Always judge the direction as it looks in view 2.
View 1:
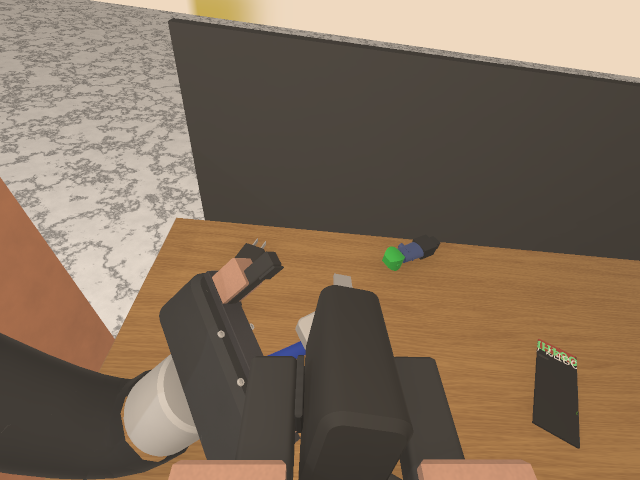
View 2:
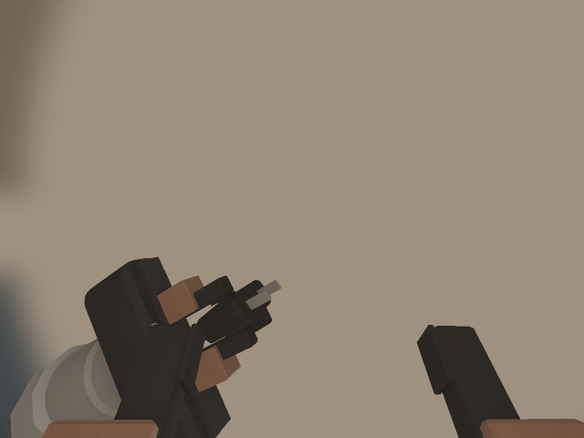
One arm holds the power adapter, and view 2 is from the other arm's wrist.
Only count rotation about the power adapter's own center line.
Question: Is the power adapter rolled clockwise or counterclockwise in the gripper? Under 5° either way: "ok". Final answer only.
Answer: counterclockwise
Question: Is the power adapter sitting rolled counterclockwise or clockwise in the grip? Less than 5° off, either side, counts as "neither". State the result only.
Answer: counterclockwise
